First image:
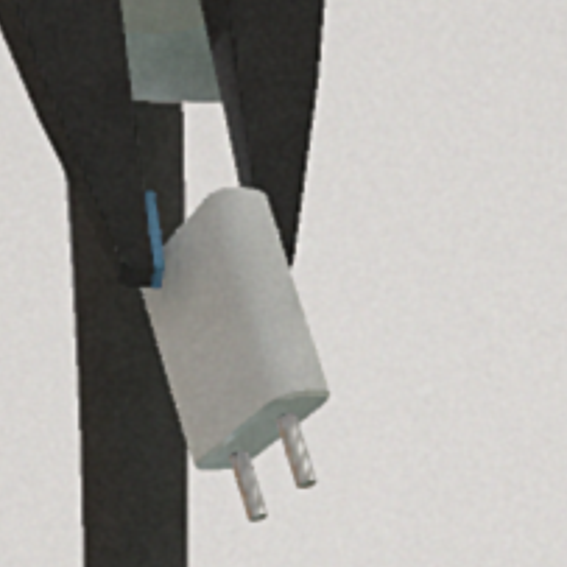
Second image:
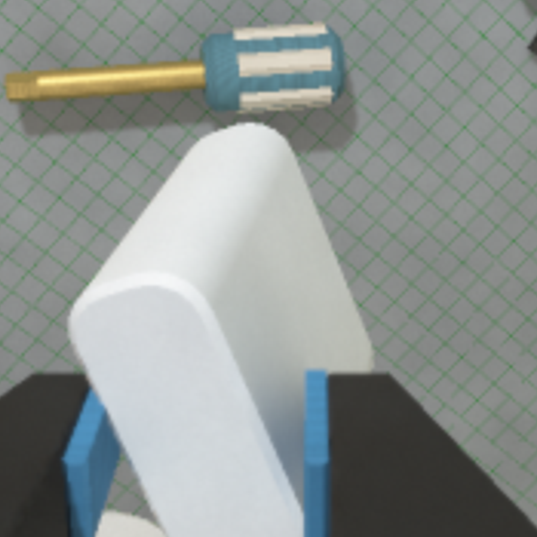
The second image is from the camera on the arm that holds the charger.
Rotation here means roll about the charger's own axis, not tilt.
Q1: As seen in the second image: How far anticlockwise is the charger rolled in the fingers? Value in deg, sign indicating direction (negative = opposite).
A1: 21
